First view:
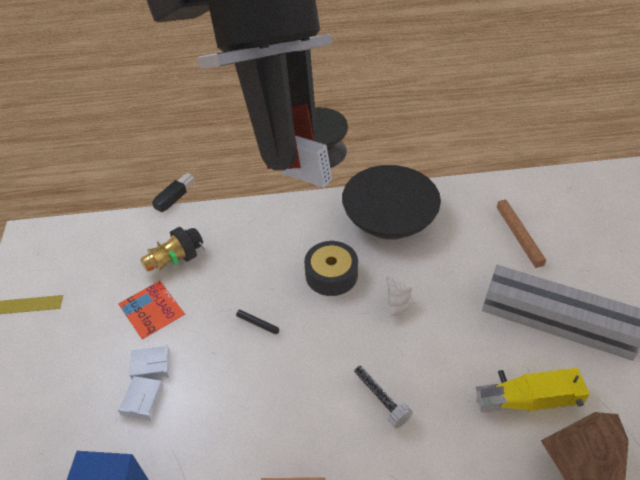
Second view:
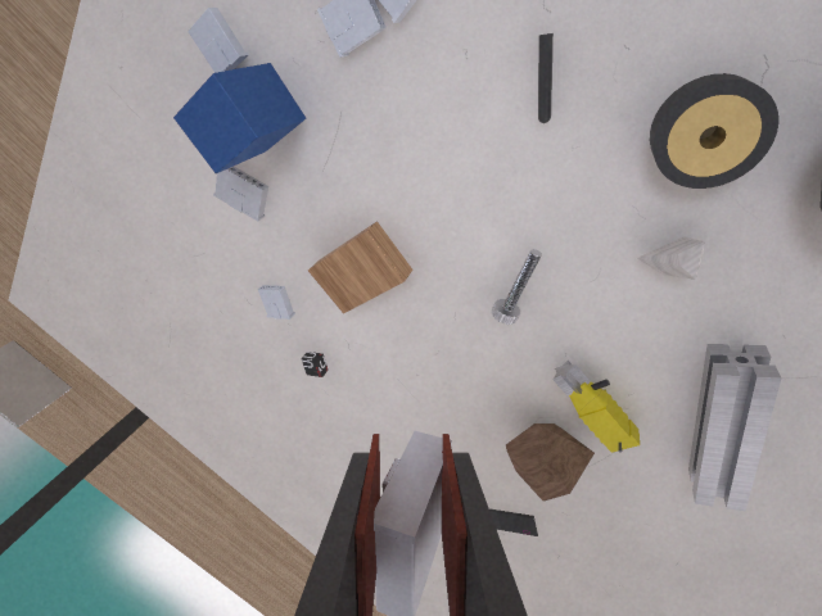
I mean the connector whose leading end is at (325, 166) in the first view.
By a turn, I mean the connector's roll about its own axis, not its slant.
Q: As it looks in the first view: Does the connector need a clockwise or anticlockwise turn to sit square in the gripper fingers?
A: clockwise
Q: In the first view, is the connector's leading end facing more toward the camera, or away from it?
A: toward
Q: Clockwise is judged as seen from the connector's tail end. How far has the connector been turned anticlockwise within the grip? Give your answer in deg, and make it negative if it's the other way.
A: -20
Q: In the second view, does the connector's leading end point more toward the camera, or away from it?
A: away
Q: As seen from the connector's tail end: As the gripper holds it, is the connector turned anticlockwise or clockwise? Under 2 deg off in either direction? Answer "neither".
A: clockwise
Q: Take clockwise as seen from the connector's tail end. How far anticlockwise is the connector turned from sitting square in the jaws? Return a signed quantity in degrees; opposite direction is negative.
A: -20
